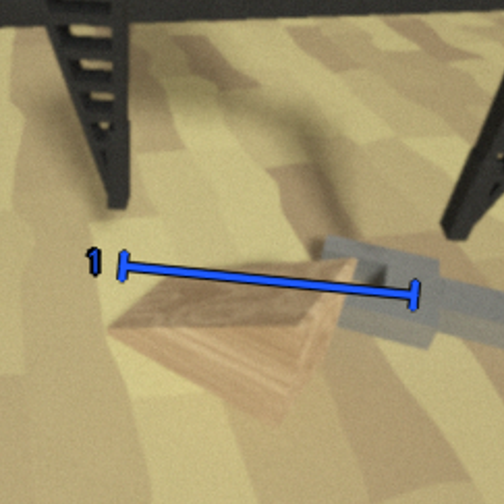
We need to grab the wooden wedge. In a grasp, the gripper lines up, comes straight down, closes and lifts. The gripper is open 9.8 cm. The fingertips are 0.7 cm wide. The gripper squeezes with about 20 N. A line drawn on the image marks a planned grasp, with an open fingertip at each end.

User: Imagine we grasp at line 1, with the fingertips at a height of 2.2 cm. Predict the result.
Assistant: It slips out of the fingers as they lift.
